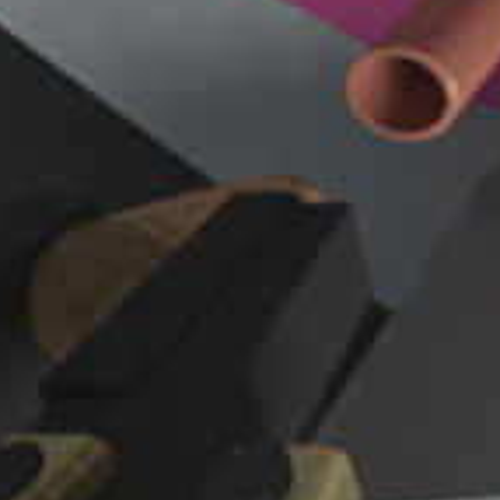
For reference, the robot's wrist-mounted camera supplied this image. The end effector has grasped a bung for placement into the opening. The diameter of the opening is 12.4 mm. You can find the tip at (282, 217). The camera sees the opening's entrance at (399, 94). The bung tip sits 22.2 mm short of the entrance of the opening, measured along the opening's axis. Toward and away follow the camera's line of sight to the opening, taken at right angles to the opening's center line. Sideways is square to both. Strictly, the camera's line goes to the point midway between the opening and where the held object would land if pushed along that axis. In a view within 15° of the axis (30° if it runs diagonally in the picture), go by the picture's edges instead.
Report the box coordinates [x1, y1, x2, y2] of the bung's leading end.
[238, 173, 325, 262]
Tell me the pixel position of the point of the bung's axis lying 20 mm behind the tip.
(123, 286)
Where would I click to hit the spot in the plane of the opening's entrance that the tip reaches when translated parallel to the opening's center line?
(391, 98)
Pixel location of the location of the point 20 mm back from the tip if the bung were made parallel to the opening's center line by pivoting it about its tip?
(131, 382)
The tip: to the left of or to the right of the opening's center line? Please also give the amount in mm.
left, 1 mm
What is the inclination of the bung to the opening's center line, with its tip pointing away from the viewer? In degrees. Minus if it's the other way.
19
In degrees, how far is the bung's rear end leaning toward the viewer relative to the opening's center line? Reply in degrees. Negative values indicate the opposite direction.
19
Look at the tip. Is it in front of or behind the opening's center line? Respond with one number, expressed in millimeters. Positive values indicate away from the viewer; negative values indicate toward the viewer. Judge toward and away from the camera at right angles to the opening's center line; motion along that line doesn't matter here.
1
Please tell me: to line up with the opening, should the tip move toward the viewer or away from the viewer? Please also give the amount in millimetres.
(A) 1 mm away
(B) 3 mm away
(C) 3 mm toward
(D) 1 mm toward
D
